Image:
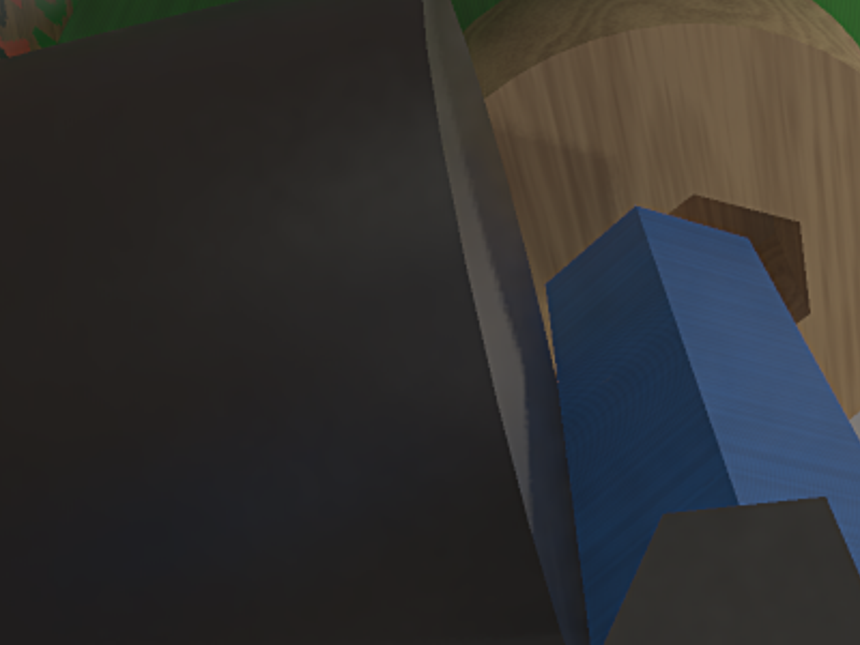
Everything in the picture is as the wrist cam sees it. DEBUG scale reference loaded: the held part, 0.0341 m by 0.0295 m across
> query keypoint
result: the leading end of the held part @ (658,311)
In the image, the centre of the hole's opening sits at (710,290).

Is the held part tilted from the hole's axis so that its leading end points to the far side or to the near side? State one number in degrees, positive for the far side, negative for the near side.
12

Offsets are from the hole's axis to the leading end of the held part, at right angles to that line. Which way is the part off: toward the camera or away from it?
Toward the camera, 15.8 mm.

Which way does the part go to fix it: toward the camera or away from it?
Away from the camera, 15.8 mm.
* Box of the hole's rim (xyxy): [604, 197, 809, 374]
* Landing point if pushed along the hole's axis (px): (636,229)
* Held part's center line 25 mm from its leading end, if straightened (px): (688,420)
